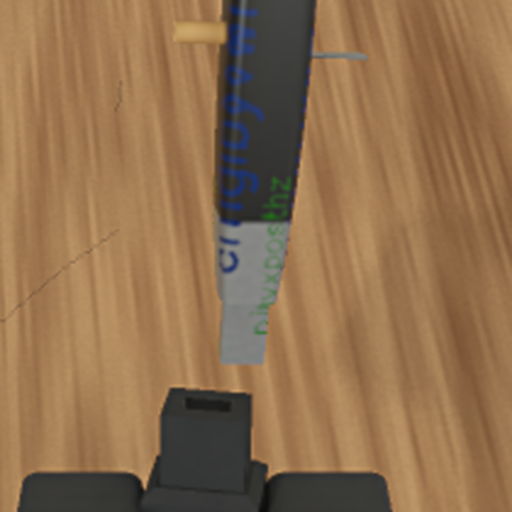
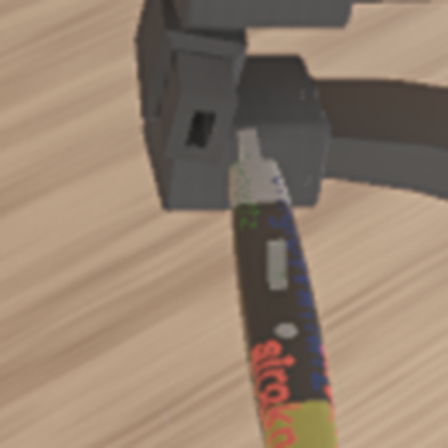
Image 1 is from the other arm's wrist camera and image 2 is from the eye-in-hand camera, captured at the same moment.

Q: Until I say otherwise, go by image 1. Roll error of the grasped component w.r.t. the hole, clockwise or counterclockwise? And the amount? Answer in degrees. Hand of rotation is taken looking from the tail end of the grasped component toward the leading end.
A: Counterclockwise, 16.7°
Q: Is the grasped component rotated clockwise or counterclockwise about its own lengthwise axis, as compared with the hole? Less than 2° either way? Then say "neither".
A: Counterclockwise
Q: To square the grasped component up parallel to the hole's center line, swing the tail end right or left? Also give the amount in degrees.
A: Left, 2.5°
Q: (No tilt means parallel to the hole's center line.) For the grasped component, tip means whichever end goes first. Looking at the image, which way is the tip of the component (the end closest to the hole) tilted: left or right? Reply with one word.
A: left
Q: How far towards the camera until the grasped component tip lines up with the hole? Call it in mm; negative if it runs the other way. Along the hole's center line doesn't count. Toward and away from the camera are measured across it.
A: -4
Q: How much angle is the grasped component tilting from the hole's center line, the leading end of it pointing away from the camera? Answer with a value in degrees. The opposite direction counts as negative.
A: 0.1
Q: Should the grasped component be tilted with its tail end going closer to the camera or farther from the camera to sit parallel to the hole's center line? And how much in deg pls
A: Farther, 0.1°
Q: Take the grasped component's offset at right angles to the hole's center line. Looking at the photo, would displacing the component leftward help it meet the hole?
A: Yes
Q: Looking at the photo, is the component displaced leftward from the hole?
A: No
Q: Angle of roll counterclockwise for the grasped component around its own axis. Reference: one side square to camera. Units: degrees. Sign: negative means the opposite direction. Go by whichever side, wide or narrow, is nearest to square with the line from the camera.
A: 11.8
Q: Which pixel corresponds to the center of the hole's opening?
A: (207, 404)
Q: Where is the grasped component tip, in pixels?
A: (240, 359)
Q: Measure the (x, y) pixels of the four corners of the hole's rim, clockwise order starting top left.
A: (185, 396), (232, 400), (229, 412), (181, 408)
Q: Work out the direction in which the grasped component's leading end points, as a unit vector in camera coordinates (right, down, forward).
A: [-0.06, 0.91, 0.41]
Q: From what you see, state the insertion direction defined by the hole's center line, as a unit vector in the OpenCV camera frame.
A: [-0.02, 0.91, 0.41]
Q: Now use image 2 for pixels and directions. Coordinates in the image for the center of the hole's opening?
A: (200, 129)
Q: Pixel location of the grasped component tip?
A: (247, 145)
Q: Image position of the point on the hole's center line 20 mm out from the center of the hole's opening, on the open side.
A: (217, 260)
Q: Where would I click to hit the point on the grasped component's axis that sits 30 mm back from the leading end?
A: (284, 348)
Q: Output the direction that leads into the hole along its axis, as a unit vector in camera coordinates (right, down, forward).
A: [-0.13, -0.66, 0.74]
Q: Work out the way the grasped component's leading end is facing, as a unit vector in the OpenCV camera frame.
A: [-0.14, -0.63, 0.77]
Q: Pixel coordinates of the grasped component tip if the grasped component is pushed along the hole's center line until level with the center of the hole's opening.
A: (241, 107)
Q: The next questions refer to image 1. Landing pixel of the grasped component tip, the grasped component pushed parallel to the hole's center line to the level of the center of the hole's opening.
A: (238, 424)
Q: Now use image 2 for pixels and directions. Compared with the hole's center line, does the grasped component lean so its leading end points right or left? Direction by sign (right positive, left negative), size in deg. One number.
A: -0.7
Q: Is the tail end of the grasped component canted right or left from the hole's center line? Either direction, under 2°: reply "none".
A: none
